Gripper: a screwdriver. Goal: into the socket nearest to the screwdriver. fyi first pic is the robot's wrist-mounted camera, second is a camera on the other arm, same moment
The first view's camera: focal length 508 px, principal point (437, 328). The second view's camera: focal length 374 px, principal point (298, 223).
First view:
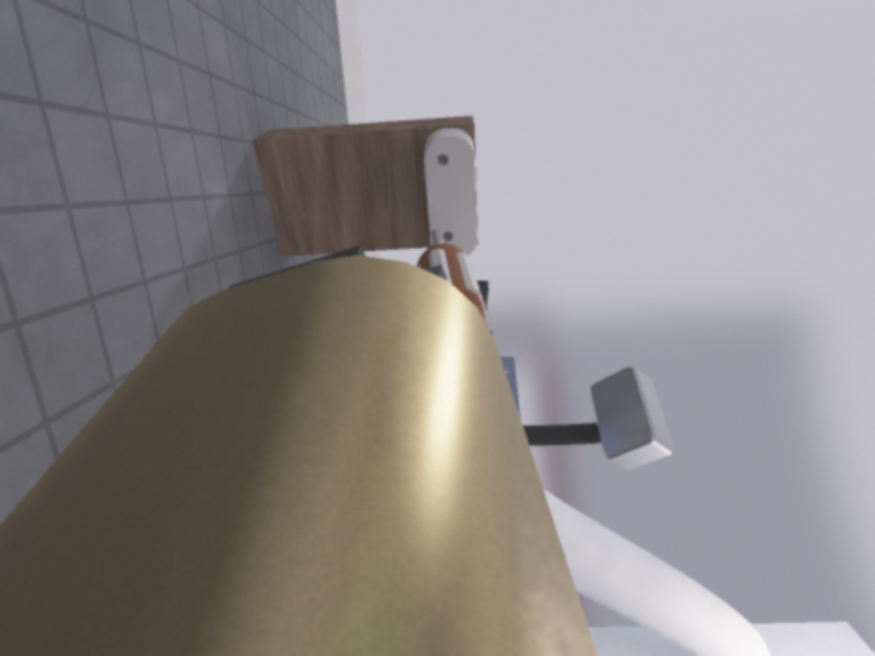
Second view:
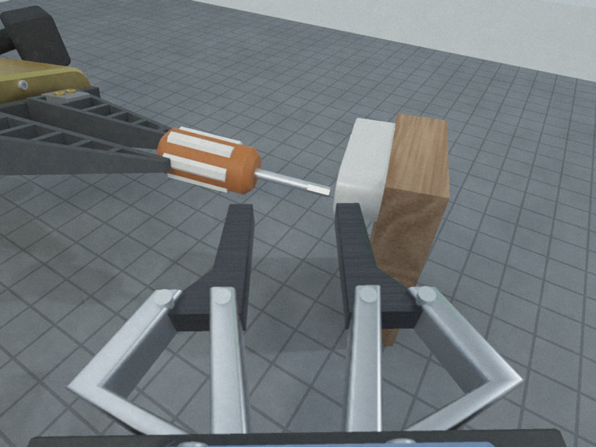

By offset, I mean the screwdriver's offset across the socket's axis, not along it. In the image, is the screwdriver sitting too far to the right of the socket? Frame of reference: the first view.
No

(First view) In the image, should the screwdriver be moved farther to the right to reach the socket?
Yes

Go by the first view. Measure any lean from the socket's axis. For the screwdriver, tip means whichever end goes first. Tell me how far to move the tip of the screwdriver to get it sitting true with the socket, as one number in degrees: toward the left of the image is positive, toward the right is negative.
-6°

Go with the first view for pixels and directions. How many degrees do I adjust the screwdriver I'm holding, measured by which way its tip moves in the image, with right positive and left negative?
6°

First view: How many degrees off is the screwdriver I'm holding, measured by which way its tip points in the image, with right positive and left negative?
-6°

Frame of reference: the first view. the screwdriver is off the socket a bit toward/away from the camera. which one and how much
toward, 3.2 mm

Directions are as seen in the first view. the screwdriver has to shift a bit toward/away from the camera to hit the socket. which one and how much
away, 3.2 mm

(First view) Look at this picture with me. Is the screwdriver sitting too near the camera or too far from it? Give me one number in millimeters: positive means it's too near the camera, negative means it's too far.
+3.2 mm
